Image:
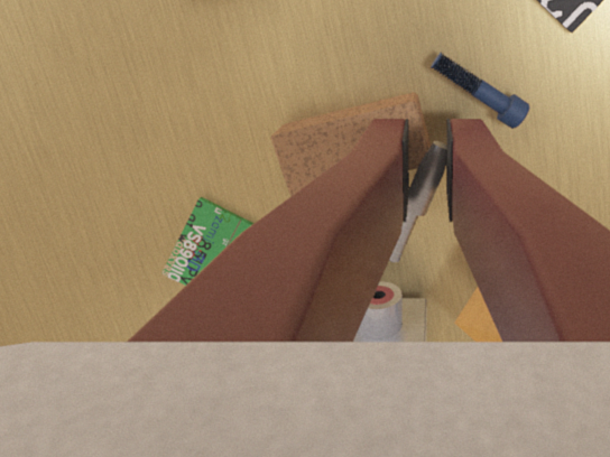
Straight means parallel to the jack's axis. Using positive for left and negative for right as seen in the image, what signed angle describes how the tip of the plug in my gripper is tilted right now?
21°
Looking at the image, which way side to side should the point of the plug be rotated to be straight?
Right
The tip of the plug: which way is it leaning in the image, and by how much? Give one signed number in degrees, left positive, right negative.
21°
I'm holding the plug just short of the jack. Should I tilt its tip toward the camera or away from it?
Toward the camera.
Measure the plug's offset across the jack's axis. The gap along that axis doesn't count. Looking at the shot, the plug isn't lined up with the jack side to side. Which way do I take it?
Left
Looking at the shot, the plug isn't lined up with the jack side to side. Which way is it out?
Right
